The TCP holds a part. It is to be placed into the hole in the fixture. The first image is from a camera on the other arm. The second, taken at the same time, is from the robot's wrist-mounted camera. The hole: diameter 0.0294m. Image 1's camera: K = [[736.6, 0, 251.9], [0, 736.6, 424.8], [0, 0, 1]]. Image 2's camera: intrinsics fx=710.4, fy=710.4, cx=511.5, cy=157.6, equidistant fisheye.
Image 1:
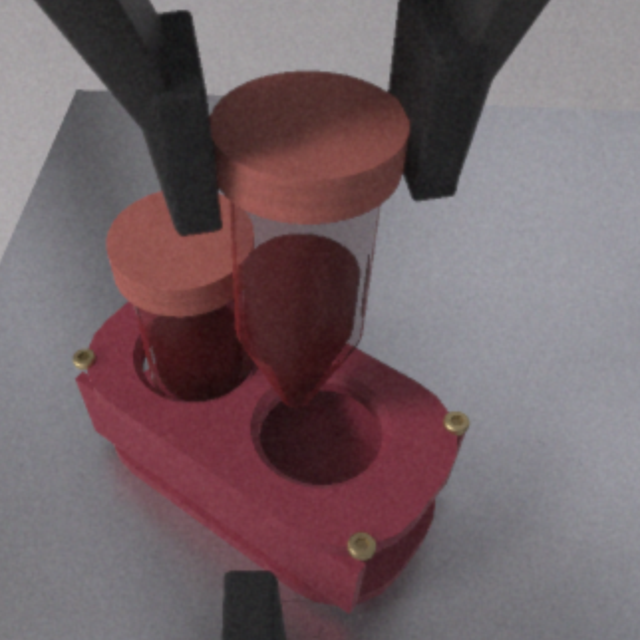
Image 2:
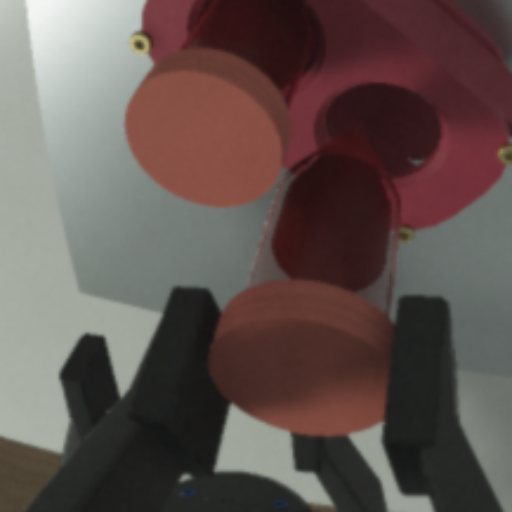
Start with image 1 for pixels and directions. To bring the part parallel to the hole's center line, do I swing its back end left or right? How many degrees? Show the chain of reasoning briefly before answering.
Tip at (295, 396)
50 mm back along its center line: (304, 217)
If it were straight, that would be at (298, 228)
The difference has a component of 4.5 px right
At about 5.68 px/mm, that's 4.5 / 5.68 = 0.8 mm
Its back end leans asin(0.8 / 50) = 1° that way, so its tip points left
Answer: Left, 1 deg
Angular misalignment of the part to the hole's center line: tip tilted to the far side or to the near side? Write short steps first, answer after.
Tip at (295, 396)
50 mm back along its center line: (304, 217)
If it were straight, that would be at (298, 228)
The difference has a component of 12.2 px to the far side
At about 3.85 px/mm, that's 12.2 / 3.85 = 3.2 mm
Its back end leans asin(3.2 / 50) = 4° that way, so its tip points to the near side
Answer: Near side
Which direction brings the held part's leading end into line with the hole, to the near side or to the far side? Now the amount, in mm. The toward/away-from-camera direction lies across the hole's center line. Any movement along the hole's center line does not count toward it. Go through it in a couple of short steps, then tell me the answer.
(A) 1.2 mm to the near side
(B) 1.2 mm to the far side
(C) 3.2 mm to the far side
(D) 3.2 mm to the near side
Image 1: tip at (295, 396), hole at (320, 426)
Image 2: tip at (353, 141), hole at (381, 138)
Let g be the gap along the axis, d the offset away from image 1's camera, and s the offset to the right in image 1
s ≈ -6.1 mm
In image 1 it looks 6.4 mm out along the axis: 0.56 g + 0.83 d + 0.03 s = 6.4
In image 2 it looks 2.0 mm out along the axis: 0.62 g - 0.79 d - 0.04 s = 2.0
Solving: g = 7.0 mm, d = 3.2 mm
Answer: D
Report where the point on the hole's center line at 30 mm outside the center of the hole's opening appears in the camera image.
(326, 344)
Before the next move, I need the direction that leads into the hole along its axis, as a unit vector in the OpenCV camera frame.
[0.04, 0.56, 0.83]
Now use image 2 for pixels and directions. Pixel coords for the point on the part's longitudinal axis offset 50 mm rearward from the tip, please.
(319, 300)
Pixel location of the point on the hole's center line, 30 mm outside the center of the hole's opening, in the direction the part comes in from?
(364, 224)
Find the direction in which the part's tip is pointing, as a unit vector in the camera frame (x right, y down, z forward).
[-0.05, -0.58, 0.81]
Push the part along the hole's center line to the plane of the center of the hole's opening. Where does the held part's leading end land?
(357, 123)
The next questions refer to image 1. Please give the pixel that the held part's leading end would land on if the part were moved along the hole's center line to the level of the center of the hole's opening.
(295, 414)
